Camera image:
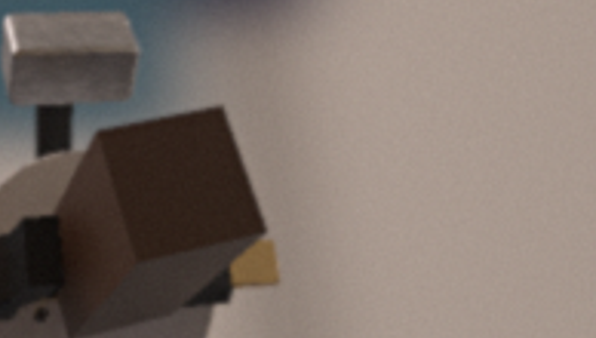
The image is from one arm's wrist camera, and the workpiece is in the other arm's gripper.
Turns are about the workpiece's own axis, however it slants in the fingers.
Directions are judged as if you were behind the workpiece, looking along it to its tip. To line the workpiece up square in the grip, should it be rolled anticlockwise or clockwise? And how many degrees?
anticlockwise, 10 degrees

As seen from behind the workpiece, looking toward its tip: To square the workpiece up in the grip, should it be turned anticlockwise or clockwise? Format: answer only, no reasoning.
anticlockwise

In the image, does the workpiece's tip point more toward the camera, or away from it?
toward

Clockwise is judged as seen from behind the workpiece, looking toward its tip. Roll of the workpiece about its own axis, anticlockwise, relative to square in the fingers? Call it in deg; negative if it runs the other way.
-10
